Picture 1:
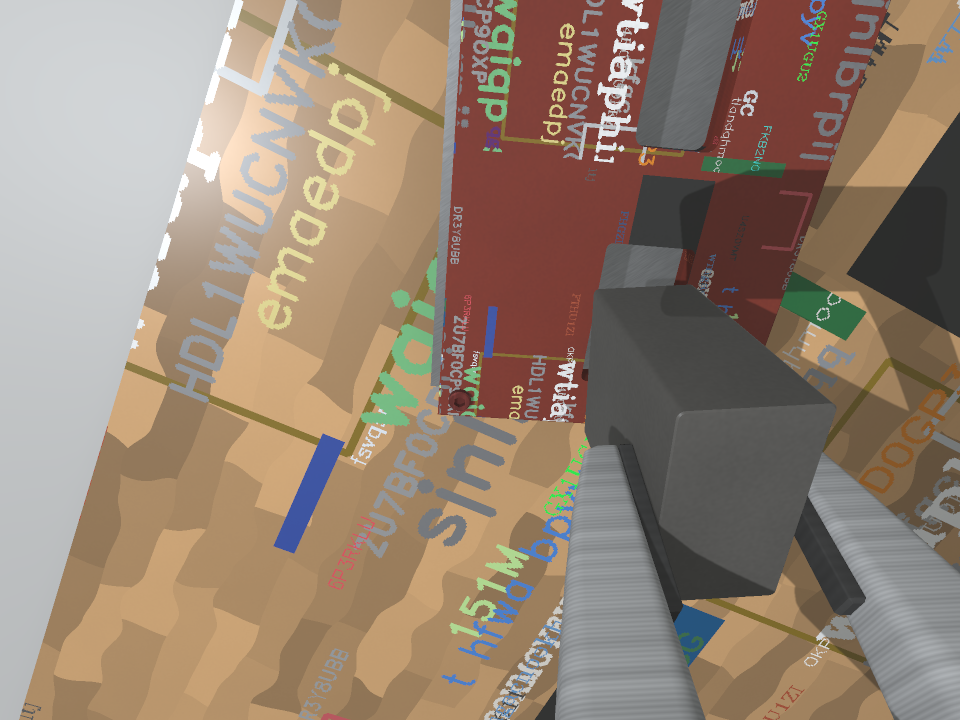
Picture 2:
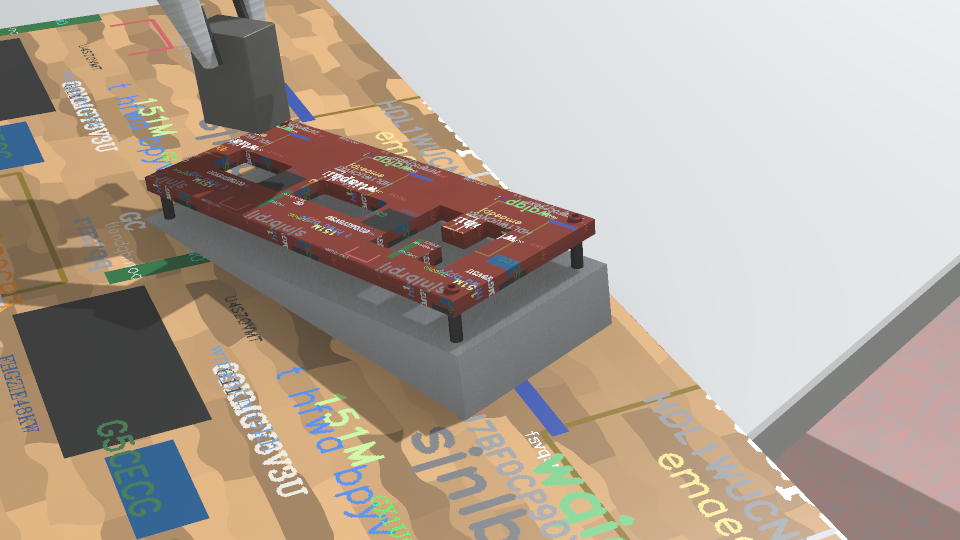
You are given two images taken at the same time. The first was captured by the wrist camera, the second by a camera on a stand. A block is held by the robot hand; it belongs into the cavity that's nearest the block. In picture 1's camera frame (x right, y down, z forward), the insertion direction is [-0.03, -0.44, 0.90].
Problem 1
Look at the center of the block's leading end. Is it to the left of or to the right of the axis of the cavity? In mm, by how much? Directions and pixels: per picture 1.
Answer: 5.3 mm left
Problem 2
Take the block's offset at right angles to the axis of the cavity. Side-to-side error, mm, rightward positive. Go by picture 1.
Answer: -5.3 mm
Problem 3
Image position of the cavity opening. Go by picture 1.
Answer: (635, 319)
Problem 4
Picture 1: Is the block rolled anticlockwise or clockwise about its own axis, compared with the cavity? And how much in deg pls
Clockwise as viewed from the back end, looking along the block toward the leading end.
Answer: 7 degrees anticlockwise
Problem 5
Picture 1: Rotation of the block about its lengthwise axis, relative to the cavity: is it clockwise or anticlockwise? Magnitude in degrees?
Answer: 7 degrees anticlockwise
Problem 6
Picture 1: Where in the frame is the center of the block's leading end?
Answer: (635, 364)
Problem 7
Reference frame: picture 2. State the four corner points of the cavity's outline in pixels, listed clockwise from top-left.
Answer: (206, 164), (242, 148), (293, 166), (257, 183)
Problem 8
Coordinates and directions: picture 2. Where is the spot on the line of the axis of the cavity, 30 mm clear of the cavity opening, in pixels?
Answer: (239, 102)
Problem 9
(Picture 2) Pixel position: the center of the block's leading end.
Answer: (247, 120)
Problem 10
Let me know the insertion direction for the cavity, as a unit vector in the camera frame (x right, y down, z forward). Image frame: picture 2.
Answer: [0.07, 0.88, 0.47]
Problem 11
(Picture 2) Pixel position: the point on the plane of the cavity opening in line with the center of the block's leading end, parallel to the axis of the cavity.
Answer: (254, 160)
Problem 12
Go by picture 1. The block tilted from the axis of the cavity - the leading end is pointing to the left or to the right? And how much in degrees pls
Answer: 1 degree left
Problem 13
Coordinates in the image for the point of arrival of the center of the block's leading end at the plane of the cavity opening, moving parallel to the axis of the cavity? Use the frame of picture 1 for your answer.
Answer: (612, 329)
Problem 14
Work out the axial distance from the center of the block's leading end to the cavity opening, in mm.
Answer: 19.1
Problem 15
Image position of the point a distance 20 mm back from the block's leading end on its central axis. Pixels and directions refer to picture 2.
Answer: (239, 78)
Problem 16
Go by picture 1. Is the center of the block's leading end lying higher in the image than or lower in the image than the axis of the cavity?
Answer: lower
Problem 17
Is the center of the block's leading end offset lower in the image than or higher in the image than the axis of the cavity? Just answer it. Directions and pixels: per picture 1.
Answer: lower
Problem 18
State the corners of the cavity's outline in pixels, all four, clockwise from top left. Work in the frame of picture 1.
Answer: (607, 242), (696, 250), (659, 385), (580, 380)
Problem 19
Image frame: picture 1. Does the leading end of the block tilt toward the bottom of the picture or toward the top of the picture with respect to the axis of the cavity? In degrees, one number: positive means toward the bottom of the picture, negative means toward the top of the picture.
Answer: -1
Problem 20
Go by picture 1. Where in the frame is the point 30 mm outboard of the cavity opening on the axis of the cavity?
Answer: (680, 376)
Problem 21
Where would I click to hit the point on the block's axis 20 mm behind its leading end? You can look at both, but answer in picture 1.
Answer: (669, 416)
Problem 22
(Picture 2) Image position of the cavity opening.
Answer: (249, 165)
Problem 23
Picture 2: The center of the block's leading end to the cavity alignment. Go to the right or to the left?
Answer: left
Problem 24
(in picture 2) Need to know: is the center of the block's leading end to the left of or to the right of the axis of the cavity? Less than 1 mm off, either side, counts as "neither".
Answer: right
